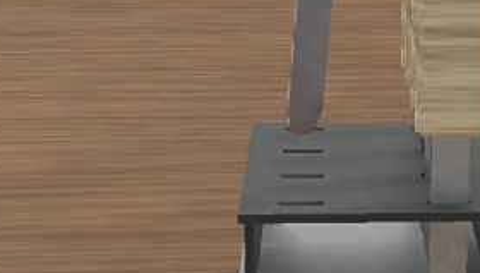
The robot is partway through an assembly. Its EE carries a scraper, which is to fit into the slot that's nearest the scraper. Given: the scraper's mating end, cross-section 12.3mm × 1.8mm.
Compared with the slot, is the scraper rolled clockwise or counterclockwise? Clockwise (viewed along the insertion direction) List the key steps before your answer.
Across its tip, its midline runs from [292, 134] to [312, 132]
Matched to the slot, that would run from [290, 133] to [313, 134]
So it's rolled about 27° counterclockwise
So: Counterclockwise
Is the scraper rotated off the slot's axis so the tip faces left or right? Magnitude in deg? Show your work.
Tip at [302, 133]
30 mm back along its center line: [310, 45]
If it were straight, that would be at [303, 42]
The difference has a component of 6.9 px right
At about 3.15 px/mm, that's 6.9 / 3.15 = 2.2 mm
Its upper end leans asin(2.2 / 30) = 4° that way, so its tip points left
So: Left, 4 degrees
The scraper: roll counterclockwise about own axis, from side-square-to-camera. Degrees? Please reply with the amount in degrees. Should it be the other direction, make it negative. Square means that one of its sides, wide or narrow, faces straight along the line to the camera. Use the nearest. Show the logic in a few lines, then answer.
Across its tip, its midline runs from [292, 134] to [312, 132]
Square to the camera, that would run from [290, 133] to [313, 134]
So it's rolled about 28° counterclockwise
So: +28
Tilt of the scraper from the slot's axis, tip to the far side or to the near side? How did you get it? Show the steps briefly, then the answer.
If it were straight, the scraper would be seen about 76° from end-on
It's seen about 71° from end-on
Its upper end leans 76 - 71 = 5° to the near side, so its tip points to the far side
So: Far side
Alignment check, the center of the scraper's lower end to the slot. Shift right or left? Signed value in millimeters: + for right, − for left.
-0.1
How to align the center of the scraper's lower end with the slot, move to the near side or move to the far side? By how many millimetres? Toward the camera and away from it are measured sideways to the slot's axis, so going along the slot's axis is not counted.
Near side, 4.6 mm
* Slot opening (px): [301, 203]
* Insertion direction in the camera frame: [-0.03, 0.99, 0.14]
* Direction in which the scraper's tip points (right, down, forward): [-0.12, 0.97, 0.21]
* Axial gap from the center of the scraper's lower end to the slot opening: 21.8 mm
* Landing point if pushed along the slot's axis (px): [301, 199]
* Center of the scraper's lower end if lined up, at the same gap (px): [301, 137]
